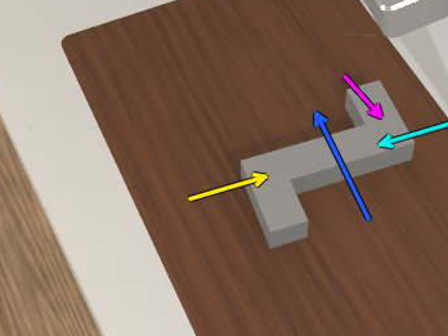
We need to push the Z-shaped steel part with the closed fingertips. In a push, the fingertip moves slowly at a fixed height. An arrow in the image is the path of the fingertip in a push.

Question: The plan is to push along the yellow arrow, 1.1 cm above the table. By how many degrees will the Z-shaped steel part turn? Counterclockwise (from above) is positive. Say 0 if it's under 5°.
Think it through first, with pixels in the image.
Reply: The push goes from [189, 198] to [265, 176].
In the image, it goes mostly right.
The center of mass is at [327, 160].
The push's line passes through the center of mass.
Pushing right, through the center of mass, slides it with almost no turn.
Answer: 0
